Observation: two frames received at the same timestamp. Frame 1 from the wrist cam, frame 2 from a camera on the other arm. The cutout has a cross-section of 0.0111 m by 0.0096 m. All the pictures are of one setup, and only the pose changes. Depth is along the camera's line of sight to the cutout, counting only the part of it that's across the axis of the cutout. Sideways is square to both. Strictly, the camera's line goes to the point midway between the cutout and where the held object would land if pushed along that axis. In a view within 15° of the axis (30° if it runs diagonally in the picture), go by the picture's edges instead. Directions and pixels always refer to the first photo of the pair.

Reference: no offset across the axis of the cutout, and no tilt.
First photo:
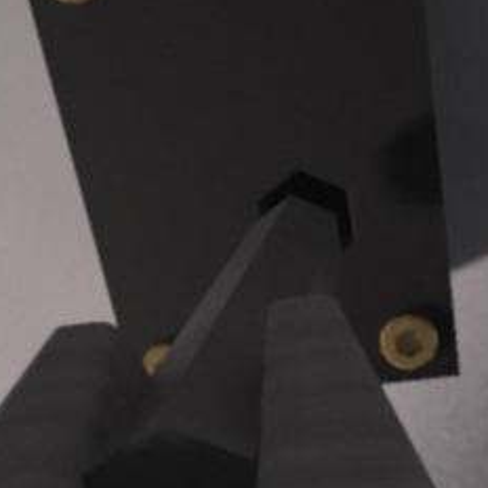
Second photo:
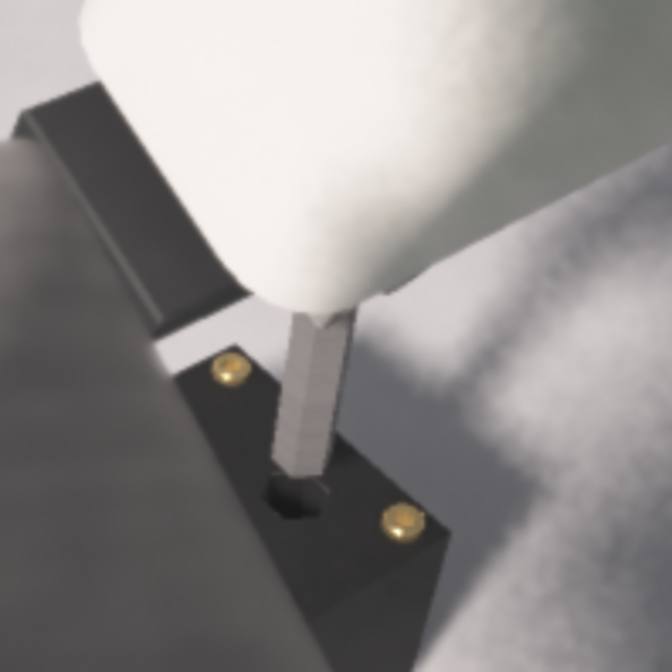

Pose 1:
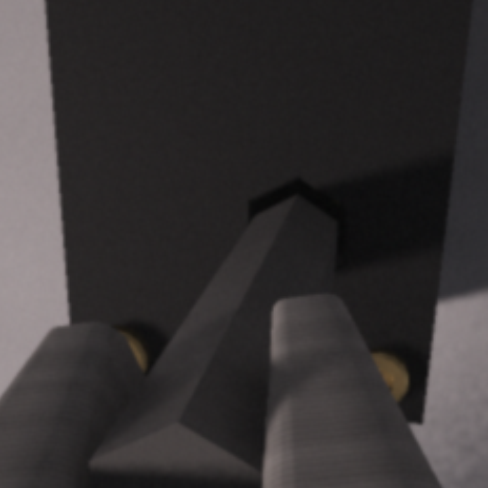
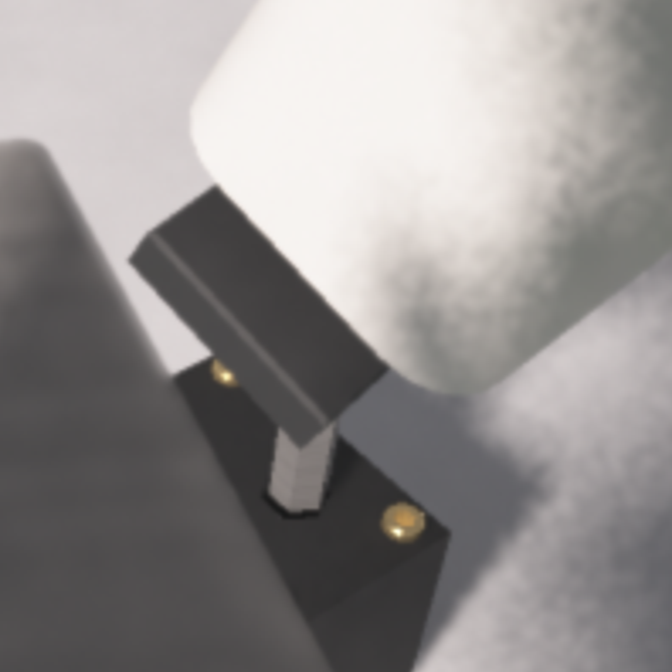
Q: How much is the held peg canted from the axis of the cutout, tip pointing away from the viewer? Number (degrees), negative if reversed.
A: 0

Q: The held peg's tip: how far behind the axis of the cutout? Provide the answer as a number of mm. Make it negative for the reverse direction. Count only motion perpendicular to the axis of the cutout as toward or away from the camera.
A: +0.5
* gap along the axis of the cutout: 1.4 mm

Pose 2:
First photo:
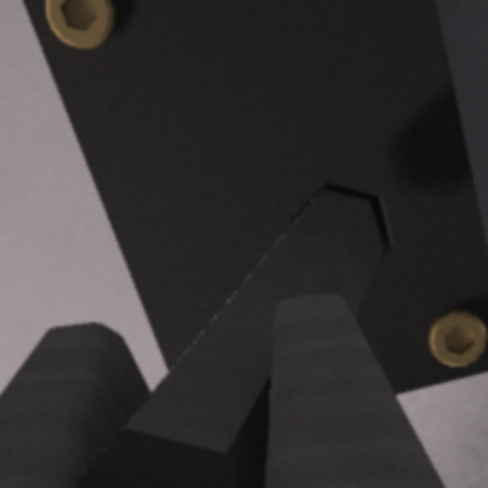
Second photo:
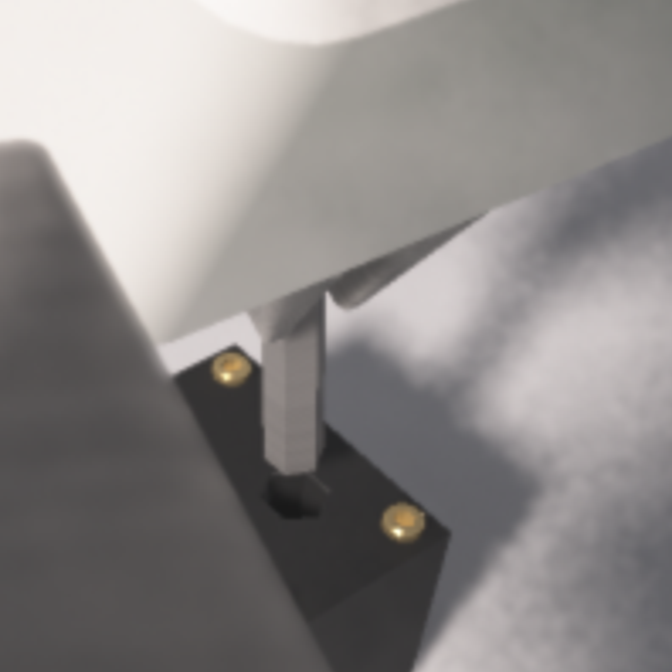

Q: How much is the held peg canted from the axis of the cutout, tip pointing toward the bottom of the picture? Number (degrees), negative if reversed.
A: -2

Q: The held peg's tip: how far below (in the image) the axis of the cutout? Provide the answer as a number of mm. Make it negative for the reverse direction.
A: -1.7
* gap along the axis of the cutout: 8.5 mm

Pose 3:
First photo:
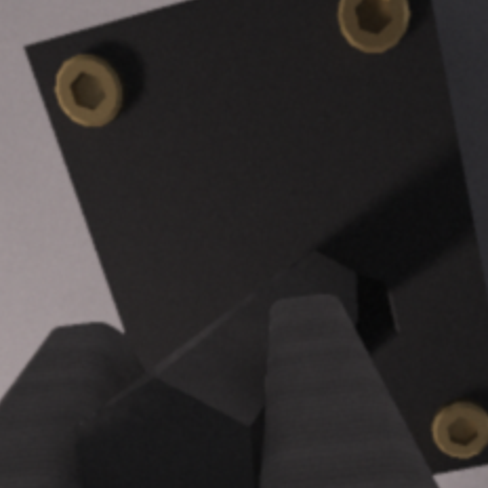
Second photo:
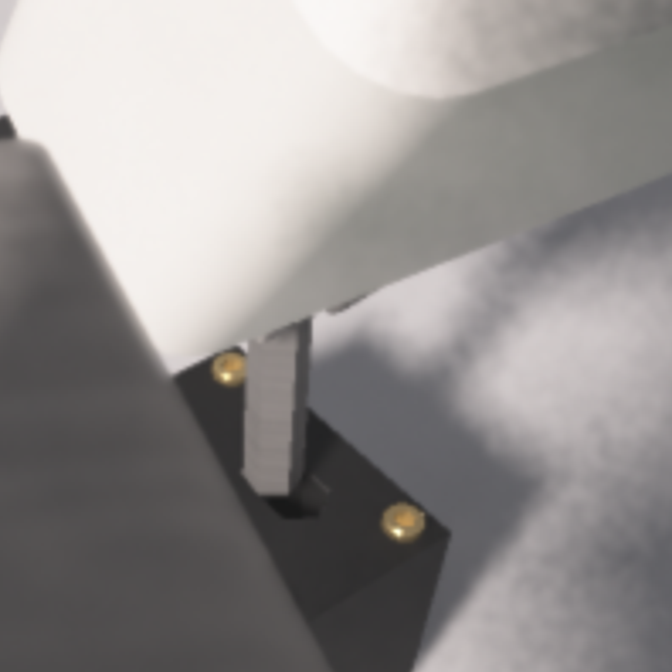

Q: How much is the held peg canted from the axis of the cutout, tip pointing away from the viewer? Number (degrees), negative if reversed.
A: +4

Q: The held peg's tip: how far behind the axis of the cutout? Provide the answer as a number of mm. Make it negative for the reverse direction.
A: -1.7
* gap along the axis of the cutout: 2.7 mm

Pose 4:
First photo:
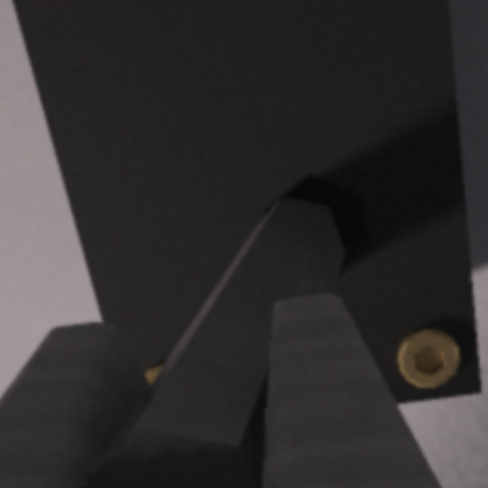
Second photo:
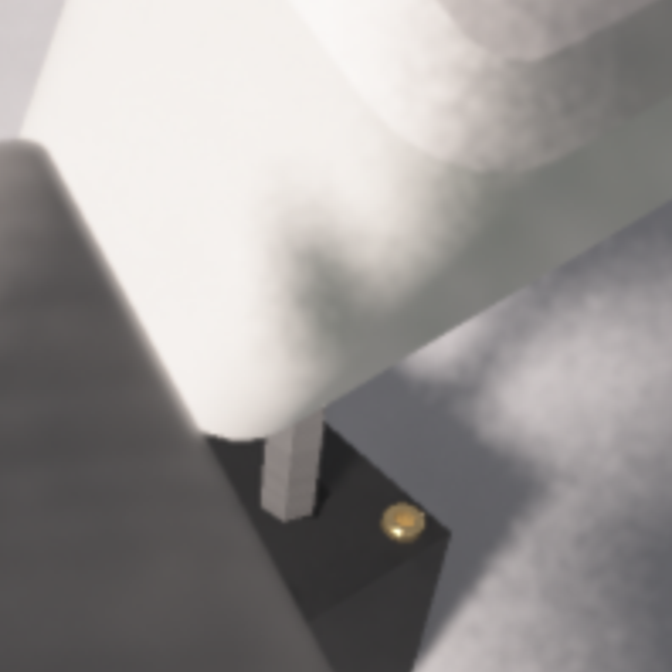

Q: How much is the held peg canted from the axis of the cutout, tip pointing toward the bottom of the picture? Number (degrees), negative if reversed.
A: 0

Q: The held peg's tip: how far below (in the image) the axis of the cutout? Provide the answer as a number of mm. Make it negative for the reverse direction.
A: +0.9
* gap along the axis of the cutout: 1.0 mm
